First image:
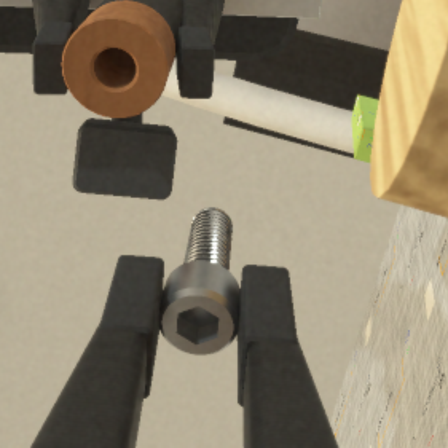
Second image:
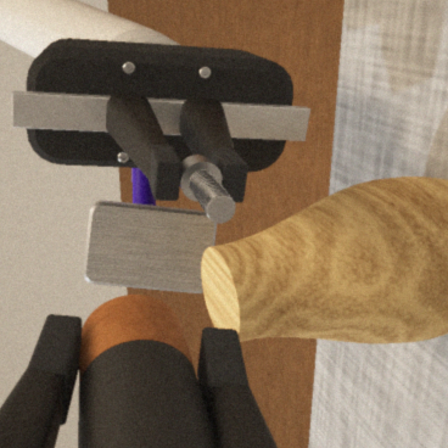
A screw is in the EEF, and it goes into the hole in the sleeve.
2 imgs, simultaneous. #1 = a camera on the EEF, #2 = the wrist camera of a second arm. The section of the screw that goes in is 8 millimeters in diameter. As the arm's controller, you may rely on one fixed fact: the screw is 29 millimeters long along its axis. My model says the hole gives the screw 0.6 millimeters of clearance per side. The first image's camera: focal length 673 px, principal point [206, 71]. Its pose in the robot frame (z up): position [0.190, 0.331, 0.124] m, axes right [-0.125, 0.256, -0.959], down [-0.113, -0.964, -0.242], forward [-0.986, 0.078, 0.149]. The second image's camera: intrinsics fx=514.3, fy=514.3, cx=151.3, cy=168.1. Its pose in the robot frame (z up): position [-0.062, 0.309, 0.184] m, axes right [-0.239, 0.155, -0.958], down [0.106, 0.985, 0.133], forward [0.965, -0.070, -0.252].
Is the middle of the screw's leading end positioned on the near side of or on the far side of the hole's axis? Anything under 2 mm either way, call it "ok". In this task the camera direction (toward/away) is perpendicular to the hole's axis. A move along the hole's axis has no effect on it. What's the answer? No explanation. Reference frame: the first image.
Far side

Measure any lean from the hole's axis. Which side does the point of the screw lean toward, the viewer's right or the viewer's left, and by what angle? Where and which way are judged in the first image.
The viewer's right, 2°

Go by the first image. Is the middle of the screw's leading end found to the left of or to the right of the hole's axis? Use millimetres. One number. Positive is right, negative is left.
28

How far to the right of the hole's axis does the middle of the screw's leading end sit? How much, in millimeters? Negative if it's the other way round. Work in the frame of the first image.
28
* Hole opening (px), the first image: [114, 69]
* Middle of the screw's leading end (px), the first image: [212, 224]
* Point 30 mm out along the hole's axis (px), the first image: [81, 125]
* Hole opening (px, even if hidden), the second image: [131, 338]
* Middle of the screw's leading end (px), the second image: [221, 210]
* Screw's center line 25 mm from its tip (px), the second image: [198, 177]
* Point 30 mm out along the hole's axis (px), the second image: [122, 269]
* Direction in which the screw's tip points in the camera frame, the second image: [0.15, 0.32, -0.94]
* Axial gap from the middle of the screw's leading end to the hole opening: 22 mm
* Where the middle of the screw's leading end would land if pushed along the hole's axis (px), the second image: [246, 250]
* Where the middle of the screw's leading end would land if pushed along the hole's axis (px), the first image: [217, 171]

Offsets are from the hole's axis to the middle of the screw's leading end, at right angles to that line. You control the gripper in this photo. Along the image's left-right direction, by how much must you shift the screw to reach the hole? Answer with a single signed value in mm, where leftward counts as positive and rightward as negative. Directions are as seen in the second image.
+30 mm

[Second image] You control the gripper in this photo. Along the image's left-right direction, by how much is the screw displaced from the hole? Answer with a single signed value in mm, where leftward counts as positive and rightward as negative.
-30 mm
